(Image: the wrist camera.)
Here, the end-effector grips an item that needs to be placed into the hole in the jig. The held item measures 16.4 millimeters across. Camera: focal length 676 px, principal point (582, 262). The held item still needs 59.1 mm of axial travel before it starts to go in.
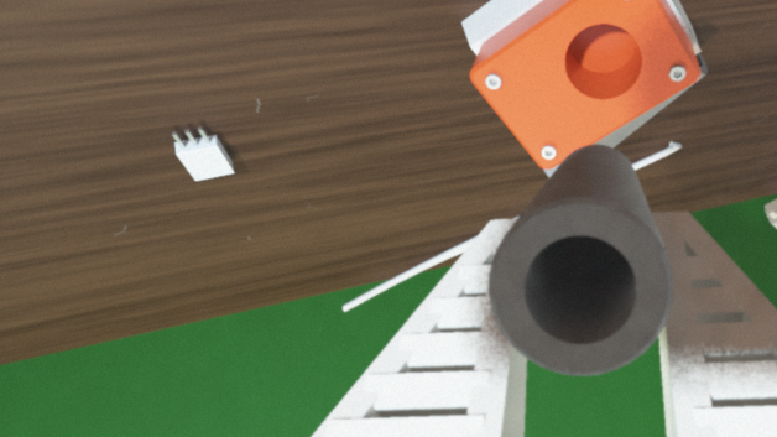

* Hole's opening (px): (603, 62)
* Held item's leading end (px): (595, 186)
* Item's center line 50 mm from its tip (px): (588, 237)
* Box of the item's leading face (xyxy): [554, 144, 637, 228]
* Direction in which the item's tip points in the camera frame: [0.04, -0.23, 0.97]
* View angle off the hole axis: 20°
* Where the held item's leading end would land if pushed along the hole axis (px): (595, 73)

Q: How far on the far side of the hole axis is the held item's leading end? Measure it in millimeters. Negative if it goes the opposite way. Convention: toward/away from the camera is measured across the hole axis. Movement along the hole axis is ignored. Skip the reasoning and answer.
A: 2.7

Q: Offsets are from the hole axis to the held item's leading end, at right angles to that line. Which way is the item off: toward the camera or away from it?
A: Away from the camera, 2.7 mm.

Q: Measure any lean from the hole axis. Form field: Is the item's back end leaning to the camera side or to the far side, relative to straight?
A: The back end leans 23° to the camera side.

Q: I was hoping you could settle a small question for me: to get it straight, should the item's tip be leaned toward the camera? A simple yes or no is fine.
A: Yes

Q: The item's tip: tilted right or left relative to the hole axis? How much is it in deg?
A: Right, 1°

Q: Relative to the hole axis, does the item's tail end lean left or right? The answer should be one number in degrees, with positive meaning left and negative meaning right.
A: 1
